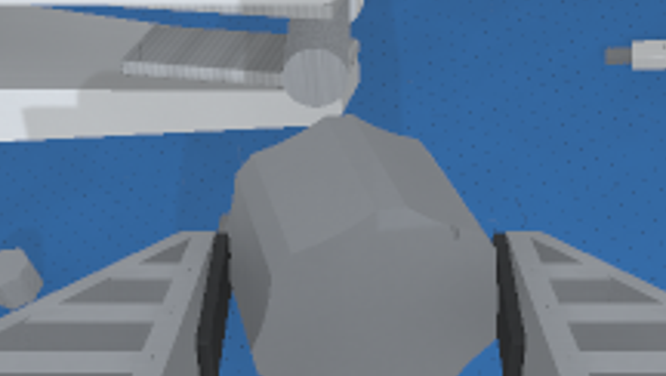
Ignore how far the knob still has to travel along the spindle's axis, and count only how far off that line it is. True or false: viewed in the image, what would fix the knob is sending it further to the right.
False
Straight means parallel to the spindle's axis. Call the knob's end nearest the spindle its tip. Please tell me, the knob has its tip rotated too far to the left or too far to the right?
Too far to the left.
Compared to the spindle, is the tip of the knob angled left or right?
Left.
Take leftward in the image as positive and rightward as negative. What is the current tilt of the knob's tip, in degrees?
15°
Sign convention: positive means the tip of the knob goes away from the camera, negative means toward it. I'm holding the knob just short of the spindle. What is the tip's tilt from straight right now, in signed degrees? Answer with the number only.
4
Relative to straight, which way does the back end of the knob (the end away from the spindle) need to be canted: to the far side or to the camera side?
Far side
